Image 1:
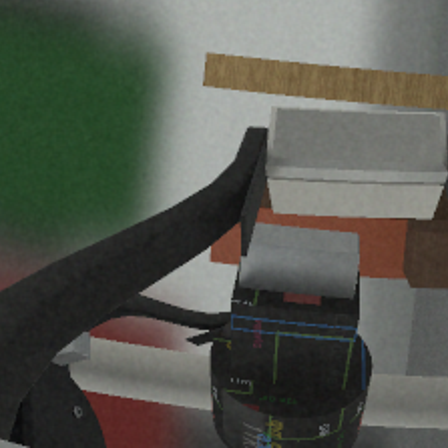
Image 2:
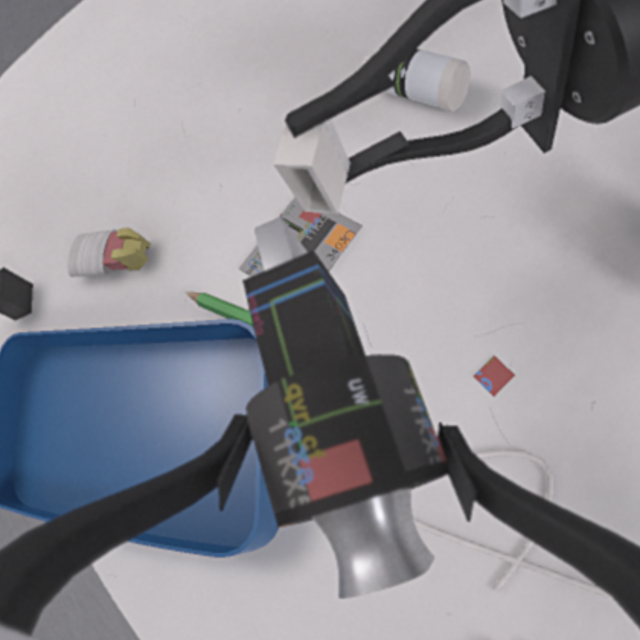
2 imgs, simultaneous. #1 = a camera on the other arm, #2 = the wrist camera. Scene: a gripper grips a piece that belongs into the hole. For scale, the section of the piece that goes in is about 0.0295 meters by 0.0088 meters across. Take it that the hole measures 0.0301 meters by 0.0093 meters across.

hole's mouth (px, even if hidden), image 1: (353, 189)
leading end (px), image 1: (301, 237)
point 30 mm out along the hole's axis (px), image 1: (349, 237)
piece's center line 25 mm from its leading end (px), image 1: (295, 305)
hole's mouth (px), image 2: (307, 190)
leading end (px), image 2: (285, 244)
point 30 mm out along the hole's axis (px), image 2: (287, 271)
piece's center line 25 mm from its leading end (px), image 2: (306, 315)
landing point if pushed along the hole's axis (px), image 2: (304, 173)
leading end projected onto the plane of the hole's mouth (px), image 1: (298, 197)
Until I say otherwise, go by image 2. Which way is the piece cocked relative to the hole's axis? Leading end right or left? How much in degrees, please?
left, 25 deg
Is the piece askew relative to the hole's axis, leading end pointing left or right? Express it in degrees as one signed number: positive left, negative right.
25
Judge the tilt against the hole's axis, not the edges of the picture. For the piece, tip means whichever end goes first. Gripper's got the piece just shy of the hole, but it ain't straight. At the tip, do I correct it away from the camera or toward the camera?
Toward
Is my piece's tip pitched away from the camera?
Yes.
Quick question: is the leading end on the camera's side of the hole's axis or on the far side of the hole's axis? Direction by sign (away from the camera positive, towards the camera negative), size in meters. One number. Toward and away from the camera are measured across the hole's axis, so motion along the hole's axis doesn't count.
-0.0119
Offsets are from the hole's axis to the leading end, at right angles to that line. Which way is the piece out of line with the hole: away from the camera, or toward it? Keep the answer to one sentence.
It is out of line toward the camera.
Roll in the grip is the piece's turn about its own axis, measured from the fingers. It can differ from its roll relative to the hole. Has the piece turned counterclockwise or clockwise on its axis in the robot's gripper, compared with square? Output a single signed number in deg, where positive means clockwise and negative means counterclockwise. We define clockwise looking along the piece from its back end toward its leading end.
-18
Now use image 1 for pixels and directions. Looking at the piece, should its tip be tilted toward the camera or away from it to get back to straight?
toward
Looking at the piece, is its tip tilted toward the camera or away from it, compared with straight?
away
